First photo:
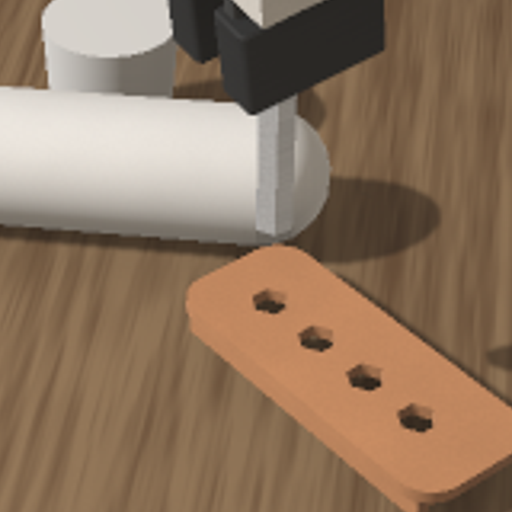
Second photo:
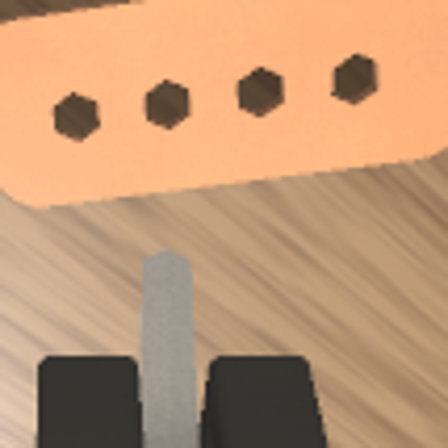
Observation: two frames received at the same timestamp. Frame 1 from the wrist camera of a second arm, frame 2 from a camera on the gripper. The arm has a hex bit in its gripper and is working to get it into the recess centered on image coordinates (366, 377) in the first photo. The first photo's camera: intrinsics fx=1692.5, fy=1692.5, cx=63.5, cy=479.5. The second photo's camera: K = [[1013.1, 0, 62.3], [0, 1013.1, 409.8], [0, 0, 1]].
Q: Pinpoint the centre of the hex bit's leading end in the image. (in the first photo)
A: (273, 225)
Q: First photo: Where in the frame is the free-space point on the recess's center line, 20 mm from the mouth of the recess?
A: (377, 295)
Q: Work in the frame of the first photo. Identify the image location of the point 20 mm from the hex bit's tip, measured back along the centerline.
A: (276, 128)
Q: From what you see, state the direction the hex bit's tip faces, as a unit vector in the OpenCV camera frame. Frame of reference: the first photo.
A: [0.06, 0.72, 0.70]
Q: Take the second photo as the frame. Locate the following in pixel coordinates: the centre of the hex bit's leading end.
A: (166, 271)
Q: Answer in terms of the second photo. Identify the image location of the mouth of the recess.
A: (260, 92)
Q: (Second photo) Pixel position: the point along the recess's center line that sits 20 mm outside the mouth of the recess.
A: (280, 145)
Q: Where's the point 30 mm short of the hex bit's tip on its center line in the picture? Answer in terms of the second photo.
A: (167, 409)
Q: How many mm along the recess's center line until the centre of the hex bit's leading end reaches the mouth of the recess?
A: 30.5 mm
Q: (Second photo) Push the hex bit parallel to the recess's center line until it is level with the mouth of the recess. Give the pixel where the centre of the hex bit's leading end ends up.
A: (155, 175)
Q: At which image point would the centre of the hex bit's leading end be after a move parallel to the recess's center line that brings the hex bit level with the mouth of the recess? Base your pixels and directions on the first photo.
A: (264, 353)
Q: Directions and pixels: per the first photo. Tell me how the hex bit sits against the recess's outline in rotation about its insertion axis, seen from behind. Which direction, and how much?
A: Clockwise, 9 degrees
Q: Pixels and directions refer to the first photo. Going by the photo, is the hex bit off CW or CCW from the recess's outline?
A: It's off 9° CW.
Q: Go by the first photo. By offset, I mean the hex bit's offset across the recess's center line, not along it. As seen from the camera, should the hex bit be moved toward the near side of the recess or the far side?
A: near
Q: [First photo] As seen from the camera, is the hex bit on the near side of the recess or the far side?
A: far
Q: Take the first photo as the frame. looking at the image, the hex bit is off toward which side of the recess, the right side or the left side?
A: the left side
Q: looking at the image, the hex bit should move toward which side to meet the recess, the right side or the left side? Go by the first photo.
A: the right side
